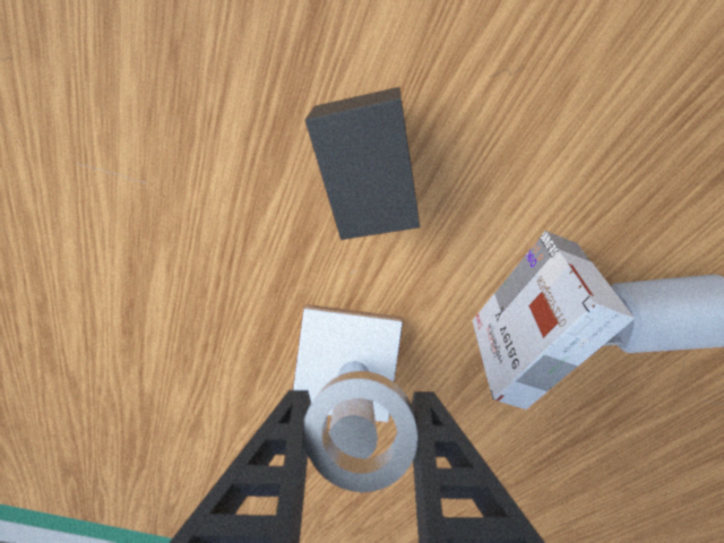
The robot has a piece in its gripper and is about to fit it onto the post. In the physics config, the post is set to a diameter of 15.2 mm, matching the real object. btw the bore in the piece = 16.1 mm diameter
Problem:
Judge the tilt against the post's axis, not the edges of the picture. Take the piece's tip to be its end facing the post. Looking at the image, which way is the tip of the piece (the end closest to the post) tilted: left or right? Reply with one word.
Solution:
right
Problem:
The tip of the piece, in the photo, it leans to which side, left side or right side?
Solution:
right
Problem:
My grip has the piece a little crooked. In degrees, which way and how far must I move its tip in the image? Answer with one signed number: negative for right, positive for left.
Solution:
7°
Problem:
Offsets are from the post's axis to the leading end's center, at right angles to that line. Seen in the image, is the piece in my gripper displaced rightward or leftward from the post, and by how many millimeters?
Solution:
Rightward, 2.4 mm
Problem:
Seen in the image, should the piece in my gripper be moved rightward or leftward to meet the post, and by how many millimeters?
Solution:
Leftward, 2.4 mm
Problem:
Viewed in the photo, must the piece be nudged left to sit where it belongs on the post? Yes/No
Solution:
Yes
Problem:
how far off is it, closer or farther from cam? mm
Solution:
closer, 19.1 mm
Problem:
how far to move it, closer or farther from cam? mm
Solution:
farther, 19.1 mm
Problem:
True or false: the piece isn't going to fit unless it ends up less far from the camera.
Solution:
False
